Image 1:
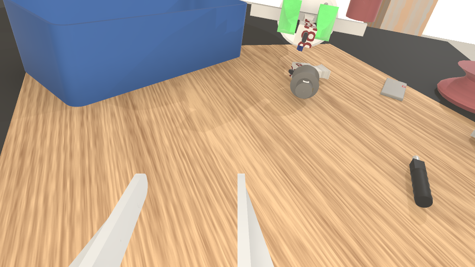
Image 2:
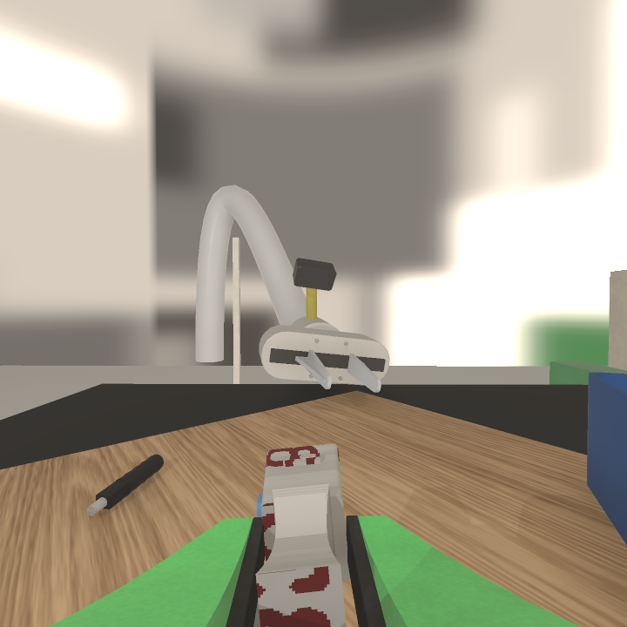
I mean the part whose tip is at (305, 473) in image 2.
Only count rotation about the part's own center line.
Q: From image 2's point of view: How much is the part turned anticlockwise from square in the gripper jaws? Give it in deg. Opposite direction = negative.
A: 5
